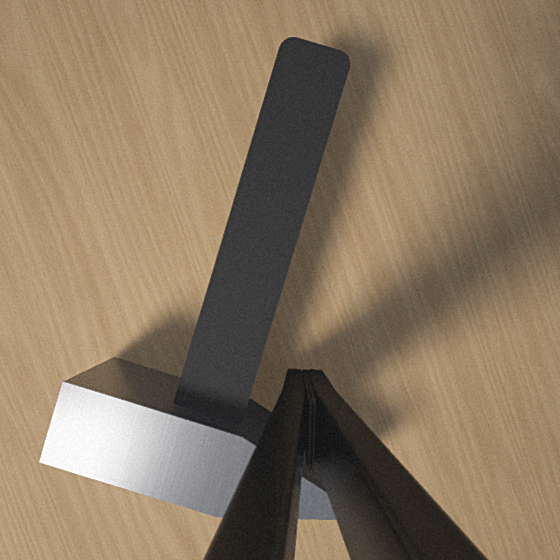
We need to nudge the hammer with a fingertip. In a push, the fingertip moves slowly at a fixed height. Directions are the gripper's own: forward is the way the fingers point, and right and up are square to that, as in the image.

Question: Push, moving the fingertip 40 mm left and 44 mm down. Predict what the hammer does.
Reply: It slides, and turns clockwise by about 45° (seen from above).
